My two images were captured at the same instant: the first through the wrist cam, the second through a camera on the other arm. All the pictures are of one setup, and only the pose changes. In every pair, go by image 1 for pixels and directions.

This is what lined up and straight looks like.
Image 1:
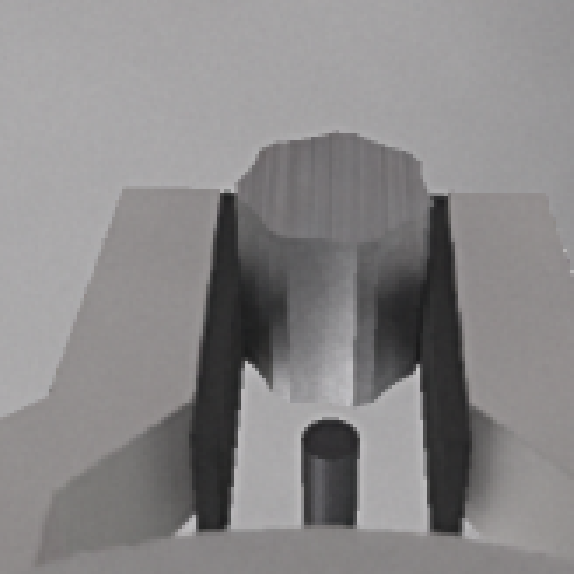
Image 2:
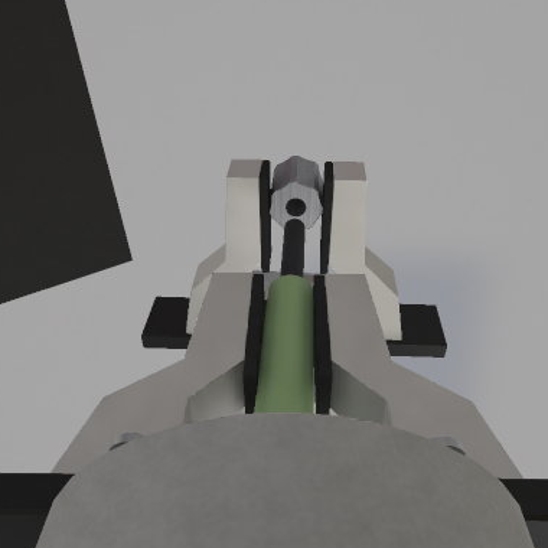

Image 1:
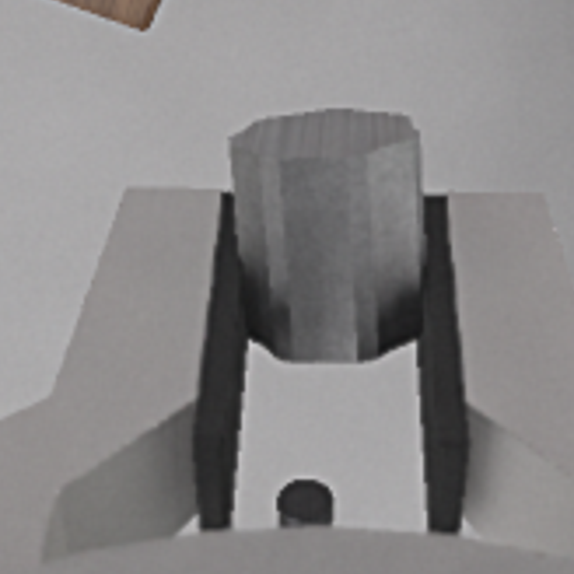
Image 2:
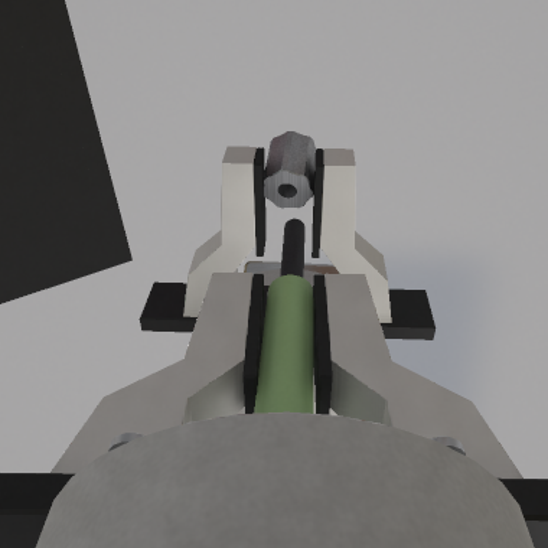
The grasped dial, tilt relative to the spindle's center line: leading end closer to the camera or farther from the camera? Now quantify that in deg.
closer, 18°
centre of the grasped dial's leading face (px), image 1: [337, 329]
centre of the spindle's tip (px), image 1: [305, 499]
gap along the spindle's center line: 22 mm

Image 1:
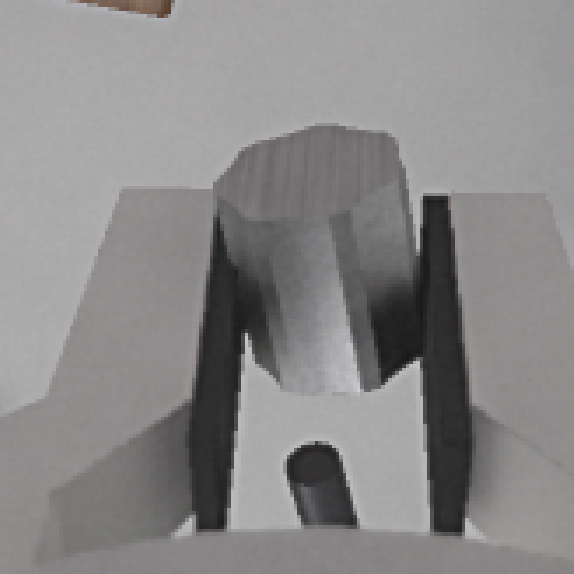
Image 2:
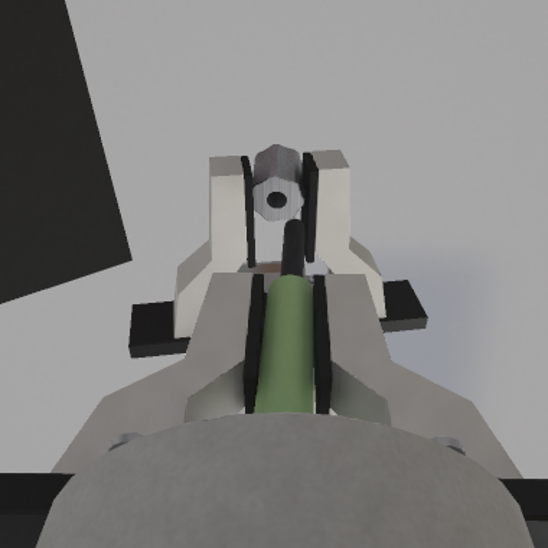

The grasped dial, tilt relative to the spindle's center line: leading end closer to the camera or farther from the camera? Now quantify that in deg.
closer, 6°
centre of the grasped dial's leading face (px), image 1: [343, 343]
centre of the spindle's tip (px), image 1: [312, 463]
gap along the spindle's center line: 14 mm

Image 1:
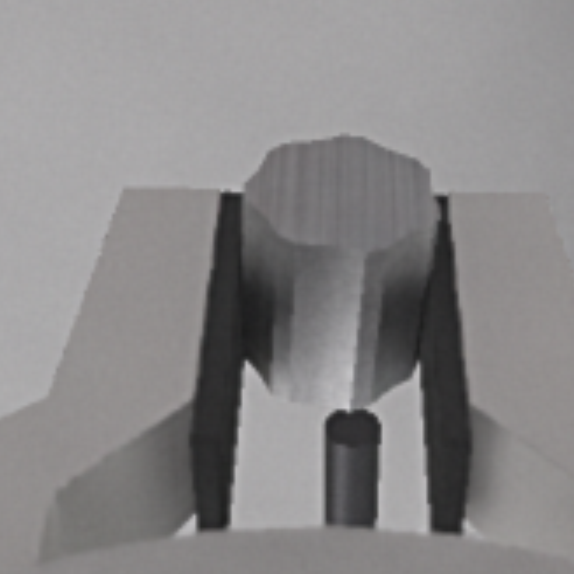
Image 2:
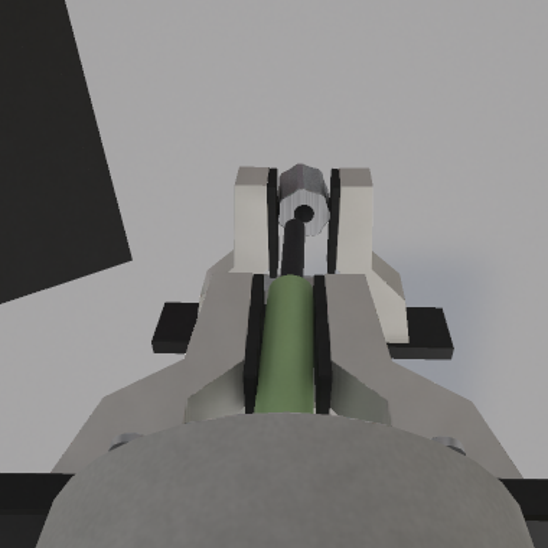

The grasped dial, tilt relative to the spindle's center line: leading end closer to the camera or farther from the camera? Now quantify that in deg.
farther, 2°
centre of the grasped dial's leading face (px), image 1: [329, 349]
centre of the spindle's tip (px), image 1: [352, 426]
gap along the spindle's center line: 12 mm

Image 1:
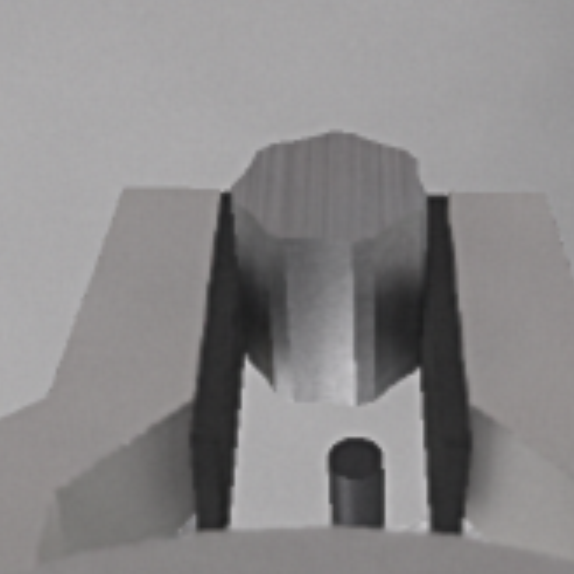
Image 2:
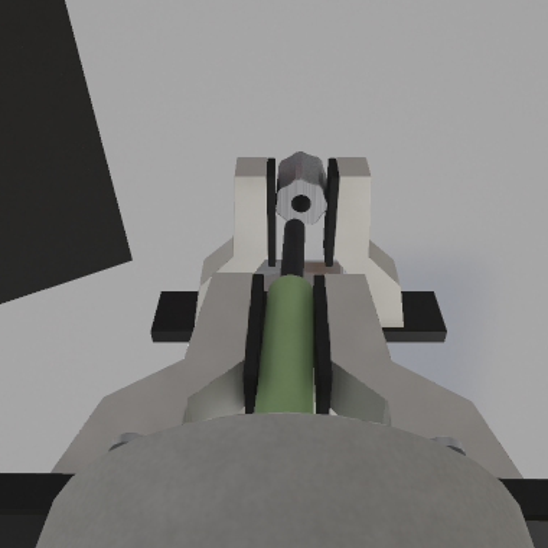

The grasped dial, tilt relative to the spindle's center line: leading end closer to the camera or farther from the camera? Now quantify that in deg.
closer, 2°
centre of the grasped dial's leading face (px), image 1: [334, 348]
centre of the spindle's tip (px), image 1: [355, 457]
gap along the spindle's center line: 15 mm

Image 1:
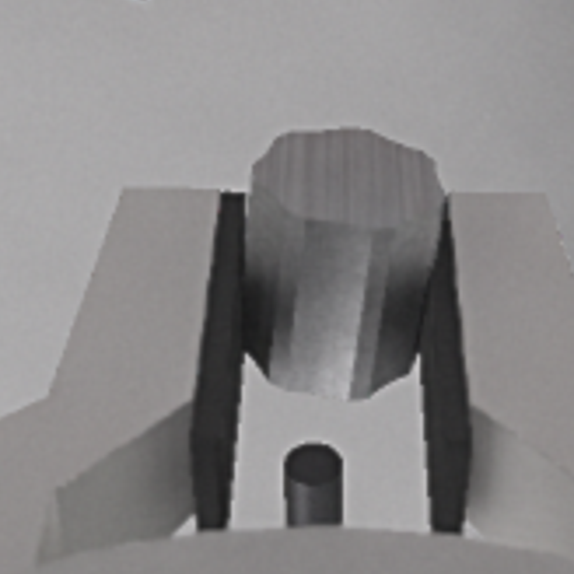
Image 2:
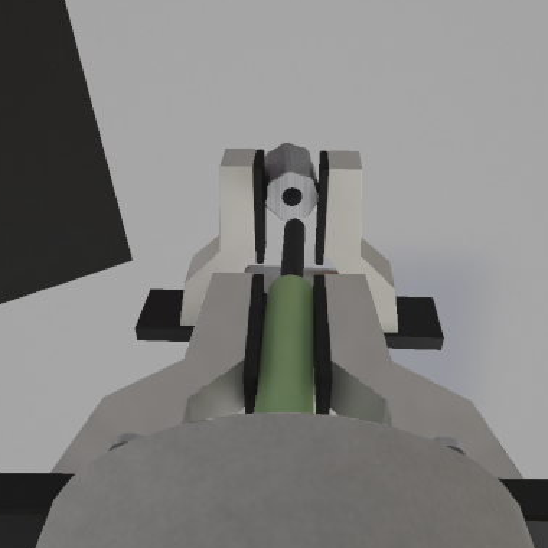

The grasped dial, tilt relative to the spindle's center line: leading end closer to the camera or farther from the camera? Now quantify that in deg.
closer, 3°
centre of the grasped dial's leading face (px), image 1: [327, 345]
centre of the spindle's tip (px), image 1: [313, 463]
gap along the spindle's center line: 12 mm
